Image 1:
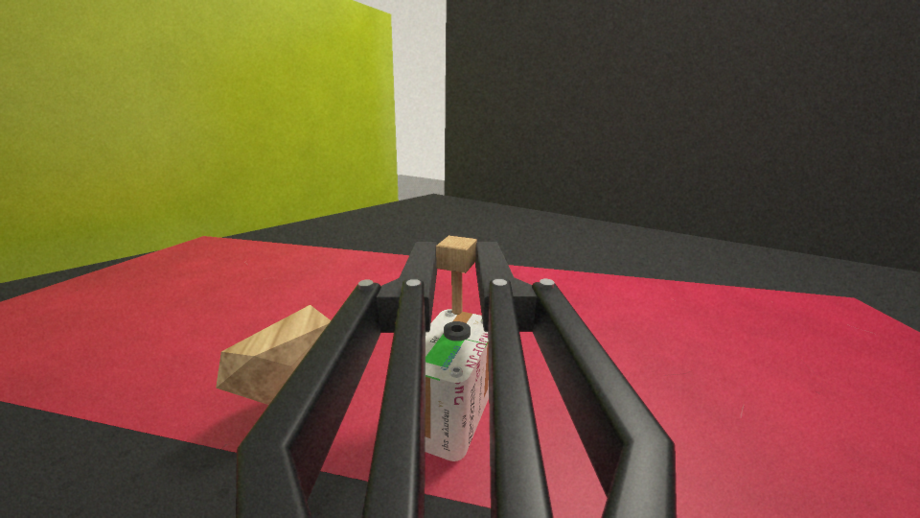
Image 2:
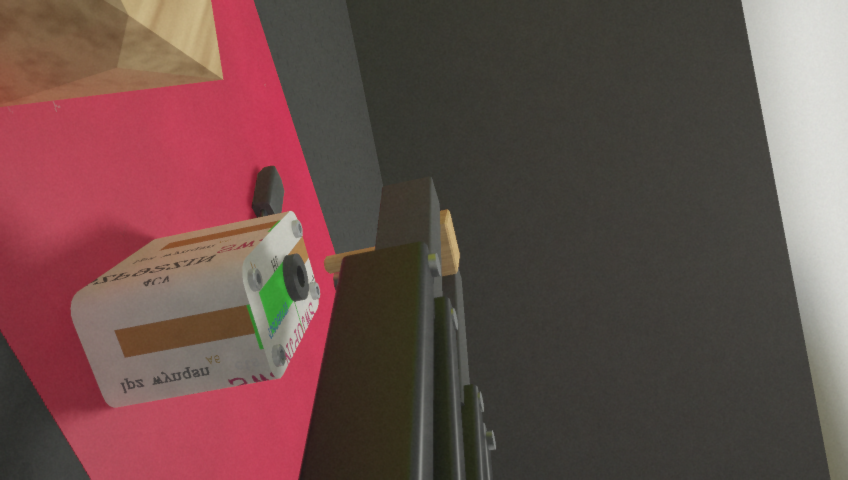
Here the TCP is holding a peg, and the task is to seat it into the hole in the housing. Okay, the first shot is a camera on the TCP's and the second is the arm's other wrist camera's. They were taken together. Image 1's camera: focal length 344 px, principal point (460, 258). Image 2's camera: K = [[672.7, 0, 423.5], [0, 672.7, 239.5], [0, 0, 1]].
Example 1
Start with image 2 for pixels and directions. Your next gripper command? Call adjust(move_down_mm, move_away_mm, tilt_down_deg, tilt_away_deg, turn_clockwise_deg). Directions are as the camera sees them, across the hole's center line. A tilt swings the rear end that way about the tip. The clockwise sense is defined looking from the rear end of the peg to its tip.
adjust(1.6, -1.8, 0, 2, 0)
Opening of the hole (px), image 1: (457, 328)
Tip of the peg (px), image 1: (457, 313)
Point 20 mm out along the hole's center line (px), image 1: (458, 290)
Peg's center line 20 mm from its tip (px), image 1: (456, 275)
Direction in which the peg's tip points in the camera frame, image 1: [0.00, 0.92, 0.39]
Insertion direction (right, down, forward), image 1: [-0.03, 0.93, 0.36]
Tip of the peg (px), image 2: (325, 265)
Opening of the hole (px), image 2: (300, 276)
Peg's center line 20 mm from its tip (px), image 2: (395, 251)
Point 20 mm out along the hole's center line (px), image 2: (371, 262)
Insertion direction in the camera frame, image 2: [-0.97, 0.19, 0.11]
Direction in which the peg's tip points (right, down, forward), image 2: [-0.97, 0.19, 0.15]
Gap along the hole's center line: 7.0 mm
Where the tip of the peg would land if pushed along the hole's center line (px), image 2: (301, 270)
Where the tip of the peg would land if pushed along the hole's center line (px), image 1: (456, 325)
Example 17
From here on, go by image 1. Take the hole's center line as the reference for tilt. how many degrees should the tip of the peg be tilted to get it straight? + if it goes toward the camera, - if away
+2°
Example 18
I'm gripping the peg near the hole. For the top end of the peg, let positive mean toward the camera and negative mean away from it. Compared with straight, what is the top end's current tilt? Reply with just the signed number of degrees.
2
